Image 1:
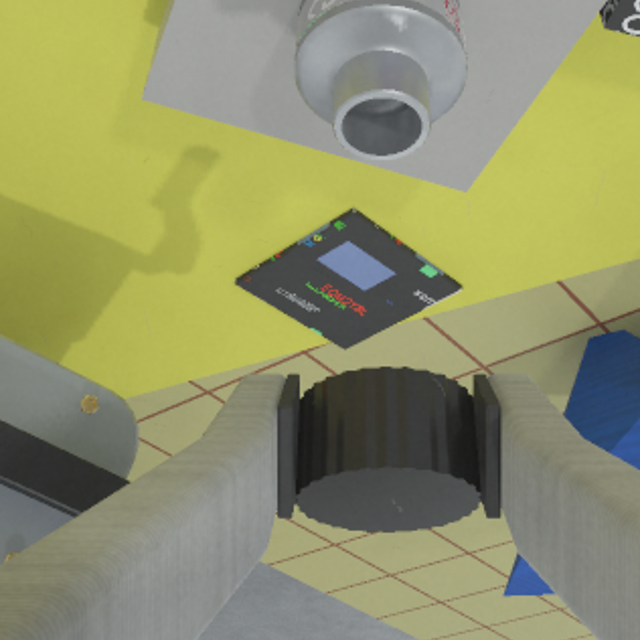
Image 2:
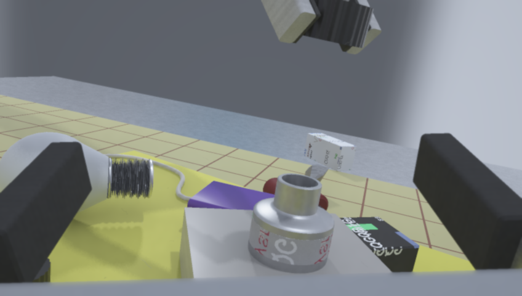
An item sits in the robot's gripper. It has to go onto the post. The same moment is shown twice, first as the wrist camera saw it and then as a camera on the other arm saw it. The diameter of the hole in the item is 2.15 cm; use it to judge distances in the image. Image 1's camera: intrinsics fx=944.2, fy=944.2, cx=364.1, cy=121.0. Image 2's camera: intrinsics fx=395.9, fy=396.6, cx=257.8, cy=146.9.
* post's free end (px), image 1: [381, 127]
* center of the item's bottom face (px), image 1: [386, 406]
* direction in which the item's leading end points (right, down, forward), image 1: [0.00, -0.76, 0.66]
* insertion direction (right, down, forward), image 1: [0.00, -0.69, 0.72]
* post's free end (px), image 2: [299, 180]
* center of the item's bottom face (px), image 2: [329, 40]
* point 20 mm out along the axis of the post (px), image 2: [307, 136]
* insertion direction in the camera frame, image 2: [-0.15, 0.96, 0.24]
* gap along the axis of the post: 60 mm
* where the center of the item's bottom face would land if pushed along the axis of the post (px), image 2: [303, 182]
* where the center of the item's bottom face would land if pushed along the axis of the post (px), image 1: [381, 135]
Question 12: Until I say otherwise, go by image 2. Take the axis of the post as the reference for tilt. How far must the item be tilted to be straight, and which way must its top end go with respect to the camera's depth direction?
3.4 degrees, top end away from the camera
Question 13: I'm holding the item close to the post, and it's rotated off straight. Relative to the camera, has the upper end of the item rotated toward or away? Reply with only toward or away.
toward
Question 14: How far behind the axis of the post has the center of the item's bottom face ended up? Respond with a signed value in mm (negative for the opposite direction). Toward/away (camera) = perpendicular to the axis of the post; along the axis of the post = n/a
-2
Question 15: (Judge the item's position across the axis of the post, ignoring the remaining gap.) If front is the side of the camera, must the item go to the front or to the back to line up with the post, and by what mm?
To the back, 2 mm.
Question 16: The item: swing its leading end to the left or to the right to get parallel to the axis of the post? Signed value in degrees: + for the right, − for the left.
3.8
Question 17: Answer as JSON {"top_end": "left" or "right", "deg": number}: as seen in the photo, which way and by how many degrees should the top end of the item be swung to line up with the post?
{"top_end": "left", "deg": 3.8}
